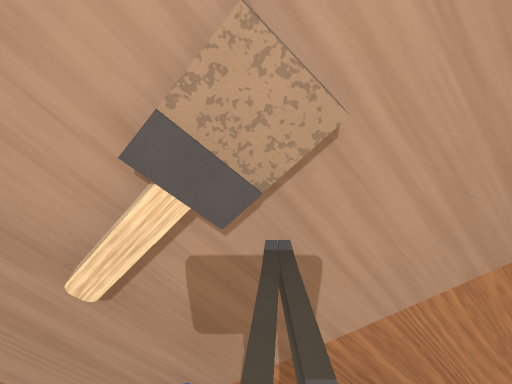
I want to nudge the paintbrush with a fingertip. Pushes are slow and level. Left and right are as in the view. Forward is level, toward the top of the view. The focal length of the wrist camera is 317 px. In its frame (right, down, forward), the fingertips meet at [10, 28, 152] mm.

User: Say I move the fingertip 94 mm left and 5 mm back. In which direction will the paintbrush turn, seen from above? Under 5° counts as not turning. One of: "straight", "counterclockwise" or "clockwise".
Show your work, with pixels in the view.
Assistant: The push goes from [277, 249] to [86, 256].
In the view, it goes mostly left.
The center of mass is at [187, 177].
The push's line passes below the center of mass.
Pushing left, below the center of mass, turns it clockwise.
Answer: clockwise
